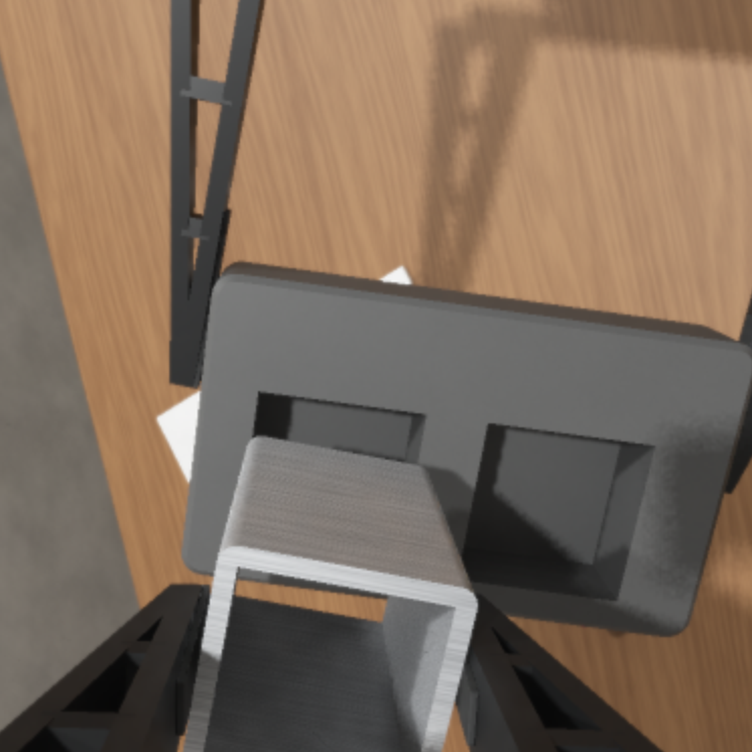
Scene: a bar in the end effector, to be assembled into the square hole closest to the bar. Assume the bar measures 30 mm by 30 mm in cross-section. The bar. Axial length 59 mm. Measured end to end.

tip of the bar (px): x=322, y=538
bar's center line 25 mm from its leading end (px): x=323, y=588
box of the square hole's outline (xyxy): [237, 391, 426, 571]
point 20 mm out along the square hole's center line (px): x=332, y=517
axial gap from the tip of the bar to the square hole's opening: 2.29 cm
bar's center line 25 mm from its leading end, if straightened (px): x=325, y=594
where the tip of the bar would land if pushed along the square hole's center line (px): x=321, y=497
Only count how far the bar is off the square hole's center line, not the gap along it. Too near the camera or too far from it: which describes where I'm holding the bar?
Too far from it.
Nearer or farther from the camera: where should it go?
nearer
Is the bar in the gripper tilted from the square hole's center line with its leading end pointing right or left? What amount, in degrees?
0.5° right
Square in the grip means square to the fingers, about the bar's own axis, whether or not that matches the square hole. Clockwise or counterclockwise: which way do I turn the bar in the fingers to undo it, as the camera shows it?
counterclockwise
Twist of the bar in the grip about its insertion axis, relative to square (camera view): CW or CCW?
CW
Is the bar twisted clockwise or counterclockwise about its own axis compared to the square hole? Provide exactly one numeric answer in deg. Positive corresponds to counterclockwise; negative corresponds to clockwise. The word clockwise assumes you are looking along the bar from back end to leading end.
-2.7
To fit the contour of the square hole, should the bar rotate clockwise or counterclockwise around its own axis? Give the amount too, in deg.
2.7° counterclockwise
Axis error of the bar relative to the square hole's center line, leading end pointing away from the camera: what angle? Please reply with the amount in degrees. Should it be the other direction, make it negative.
2.2
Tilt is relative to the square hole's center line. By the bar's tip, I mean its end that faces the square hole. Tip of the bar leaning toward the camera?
No
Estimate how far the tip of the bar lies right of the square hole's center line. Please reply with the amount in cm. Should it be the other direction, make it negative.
-0.18
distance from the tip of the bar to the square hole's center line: 0.31 cm
